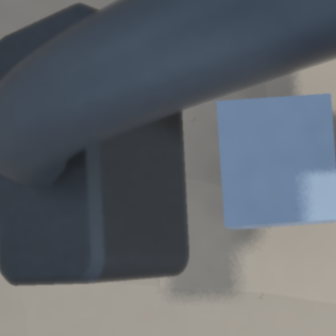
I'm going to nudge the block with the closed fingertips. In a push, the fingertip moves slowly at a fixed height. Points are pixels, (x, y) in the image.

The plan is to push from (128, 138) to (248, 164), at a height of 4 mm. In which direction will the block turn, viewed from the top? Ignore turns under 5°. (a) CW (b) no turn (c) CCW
b
